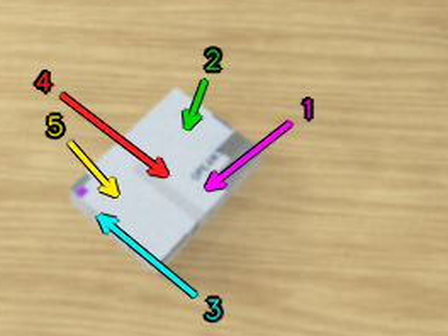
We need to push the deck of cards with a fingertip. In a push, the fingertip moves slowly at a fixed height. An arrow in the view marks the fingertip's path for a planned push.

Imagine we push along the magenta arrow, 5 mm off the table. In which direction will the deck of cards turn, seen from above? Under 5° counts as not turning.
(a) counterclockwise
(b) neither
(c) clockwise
c
